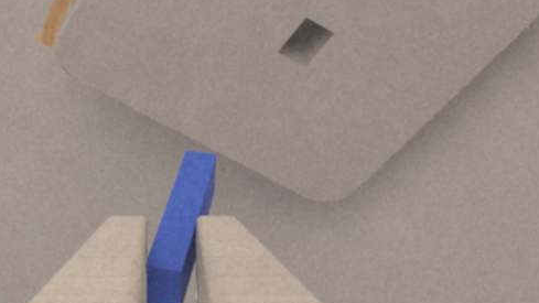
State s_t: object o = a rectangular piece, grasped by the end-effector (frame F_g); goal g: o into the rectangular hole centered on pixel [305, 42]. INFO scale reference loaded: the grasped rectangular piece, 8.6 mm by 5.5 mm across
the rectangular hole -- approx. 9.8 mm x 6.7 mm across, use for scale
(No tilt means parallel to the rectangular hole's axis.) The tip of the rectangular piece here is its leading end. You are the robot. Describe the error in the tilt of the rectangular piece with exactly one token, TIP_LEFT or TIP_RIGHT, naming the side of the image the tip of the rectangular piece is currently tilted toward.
TIP_RIGHT
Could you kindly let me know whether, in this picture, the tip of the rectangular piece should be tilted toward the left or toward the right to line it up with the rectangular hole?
The tip should be tilted toward the left.
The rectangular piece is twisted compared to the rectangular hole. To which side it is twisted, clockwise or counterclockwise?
Counterclockwise
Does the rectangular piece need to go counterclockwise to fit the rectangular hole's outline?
No
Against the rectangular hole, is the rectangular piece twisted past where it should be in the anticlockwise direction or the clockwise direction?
anticlockwise
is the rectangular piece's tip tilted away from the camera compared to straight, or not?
yes
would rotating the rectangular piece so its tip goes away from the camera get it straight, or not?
no
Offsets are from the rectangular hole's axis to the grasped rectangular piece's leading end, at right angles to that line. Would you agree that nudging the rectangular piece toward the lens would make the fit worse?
No
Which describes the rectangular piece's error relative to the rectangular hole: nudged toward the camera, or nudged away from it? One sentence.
It's nudged away from the camera.
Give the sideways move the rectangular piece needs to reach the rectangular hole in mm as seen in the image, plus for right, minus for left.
+19.9 mm
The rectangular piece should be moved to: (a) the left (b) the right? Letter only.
b
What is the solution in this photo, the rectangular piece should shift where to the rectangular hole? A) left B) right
B
